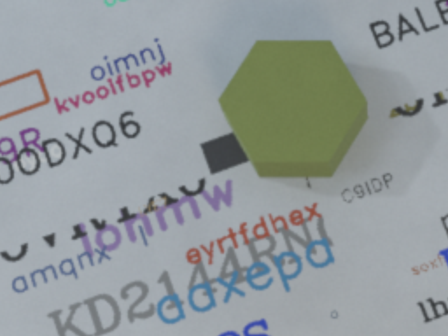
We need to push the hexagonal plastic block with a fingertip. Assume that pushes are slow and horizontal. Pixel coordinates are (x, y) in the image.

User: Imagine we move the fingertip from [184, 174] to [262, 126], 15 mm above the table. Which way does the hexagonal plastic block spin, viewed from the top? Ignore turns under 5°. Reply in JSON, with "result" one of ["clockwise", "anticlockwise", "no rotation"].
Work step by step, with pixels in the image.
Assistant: In the image, it goes mostly right.
The center of mass is at [294, 109]. Projected to the push's height, it's at [293, 105].
The push's line passes through the center of mass.
Pushing right, through the center of mass, slides it with almost no turn.
Answer: {"result": "no rotation"}
